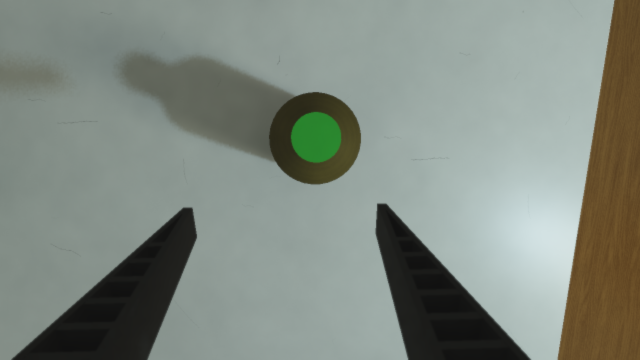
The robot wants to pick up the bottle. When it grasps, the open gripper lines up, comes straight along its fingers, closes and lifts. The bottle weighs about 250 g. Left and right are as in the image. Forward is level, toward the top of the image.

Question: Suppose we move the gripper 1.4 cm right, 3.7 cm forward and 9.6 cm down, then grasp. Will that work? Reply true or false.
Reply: true
